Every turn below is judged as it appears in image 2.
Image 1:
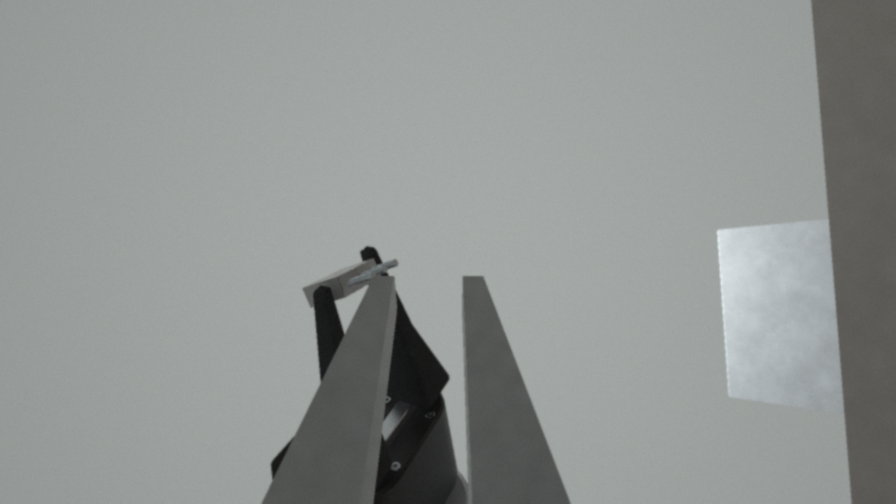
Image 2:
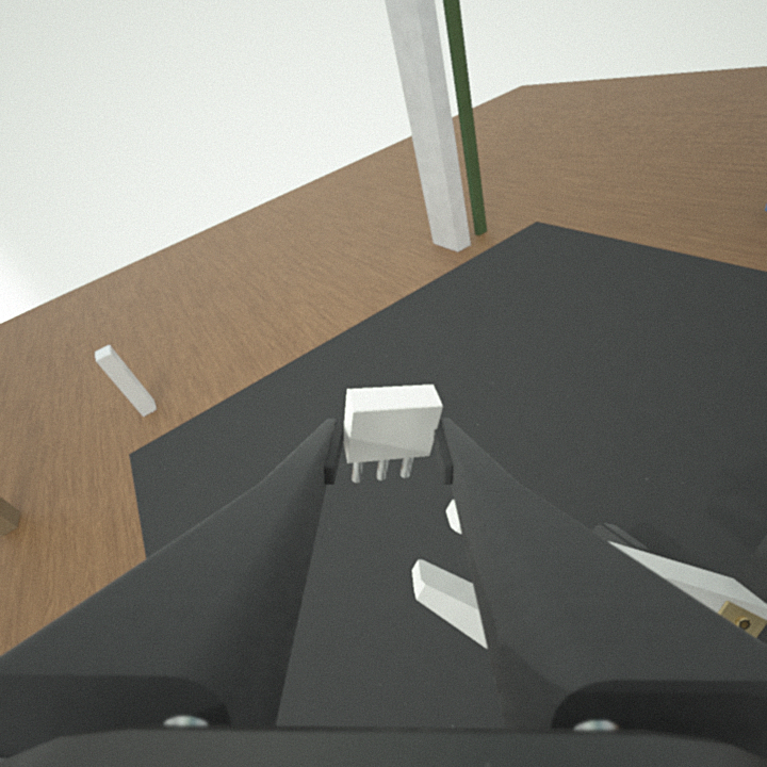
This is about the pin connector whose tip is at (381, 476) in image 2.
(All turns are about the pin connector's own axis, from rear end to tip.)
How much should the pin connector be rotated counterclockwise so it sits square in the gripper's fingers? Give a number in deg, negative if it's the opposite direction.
-12.4
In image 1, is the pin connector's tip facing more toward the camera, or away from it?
Toward
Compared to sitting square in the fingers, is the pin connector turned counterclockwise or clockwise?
Counterclockwise
